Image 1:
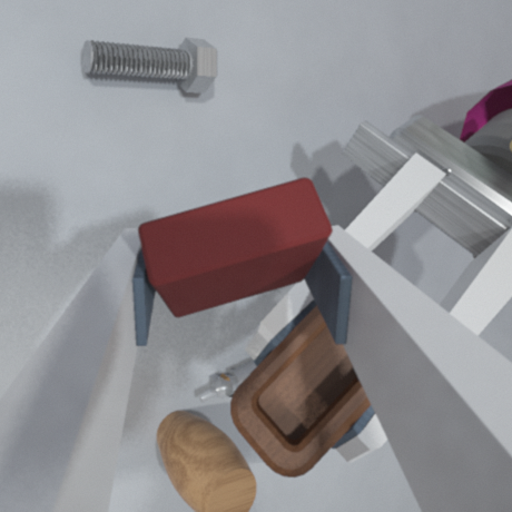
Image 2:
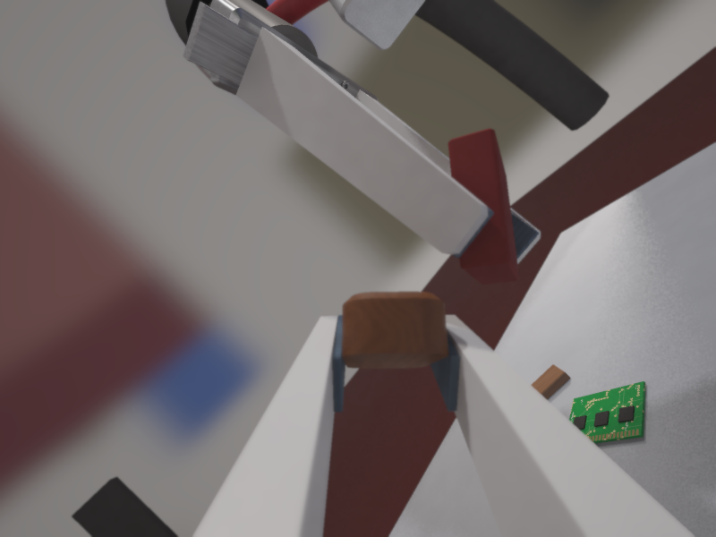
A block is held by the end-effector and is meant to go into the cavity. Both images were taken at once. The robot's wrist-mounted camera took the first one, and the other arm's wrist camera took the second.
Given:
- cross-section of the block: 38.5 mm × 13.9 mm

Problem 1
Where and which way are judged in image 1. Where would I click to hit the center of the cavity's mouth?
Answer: [323, 373]
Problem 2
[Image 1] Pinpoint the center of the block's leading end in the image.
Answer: [232, 276]
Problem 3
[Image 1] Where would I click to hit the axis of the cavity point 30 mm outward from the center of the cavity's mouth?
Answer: [332, 374]
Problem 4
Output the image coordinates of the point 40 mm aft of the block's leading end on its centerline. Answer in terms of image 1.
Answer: [233, 230]
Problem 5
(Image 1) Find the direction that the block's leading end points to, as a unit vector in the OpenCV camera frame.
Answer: [0.08, 0.41, 0.91]
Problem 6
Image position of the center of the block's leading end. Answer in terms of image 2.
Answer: [493, 275]
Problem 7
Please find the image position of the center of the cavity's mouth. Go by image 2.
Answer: [388, 310]
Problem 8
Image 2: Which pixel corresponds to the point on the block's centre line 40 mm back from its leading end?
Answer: [480, 162]
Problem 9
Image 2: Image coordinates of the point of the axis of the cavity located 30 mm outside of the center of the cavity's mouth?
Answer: [386, 225]
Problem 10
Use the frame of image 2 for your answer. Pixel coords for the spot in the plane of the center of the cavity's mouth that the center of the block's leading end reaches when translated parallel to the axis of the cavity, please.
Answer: [497, 309]
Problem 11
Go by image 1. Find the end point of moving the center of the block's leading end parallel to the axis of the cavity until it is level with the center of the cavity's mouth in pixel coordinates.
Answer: [237, 283]
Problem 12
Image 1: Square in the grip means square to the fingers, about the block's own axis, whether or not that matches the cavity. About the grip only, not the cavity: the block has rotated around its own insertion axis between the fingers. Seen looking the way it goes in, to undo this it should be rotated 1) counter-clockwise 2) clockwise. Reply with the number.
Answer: 2
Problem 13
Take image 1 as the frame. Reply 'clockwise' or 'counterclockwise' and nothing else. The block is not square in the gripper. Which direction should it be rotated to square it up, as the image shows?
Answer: clockwise
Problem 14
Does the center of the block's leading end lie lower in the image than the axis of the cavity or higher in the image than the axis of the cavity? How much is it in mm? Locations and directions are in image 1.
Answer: Higher, 25.7 mm
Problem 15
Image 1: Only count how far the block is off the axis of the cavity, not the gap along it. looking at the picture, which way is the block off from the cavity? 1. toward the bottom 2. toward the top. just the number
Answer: 2
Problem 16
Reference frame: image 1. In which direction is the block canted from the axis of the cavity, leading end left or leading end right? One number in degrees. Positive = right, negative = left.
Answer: -7
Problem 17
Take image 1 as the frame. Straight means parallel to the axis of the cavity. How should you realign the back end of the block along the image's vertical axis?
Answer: Tilt it down
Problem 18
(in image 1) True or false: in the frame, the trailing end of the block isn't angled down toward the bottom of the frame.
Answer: True
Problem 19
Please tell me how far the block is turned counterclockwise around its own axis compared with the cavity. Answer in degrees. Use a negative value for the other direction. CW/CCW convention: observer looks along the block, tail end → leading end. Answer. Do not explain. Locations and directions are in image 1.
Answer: -27
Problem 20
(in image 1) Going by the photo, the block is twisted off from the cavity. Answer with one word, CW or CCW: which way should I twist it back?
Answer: CCW
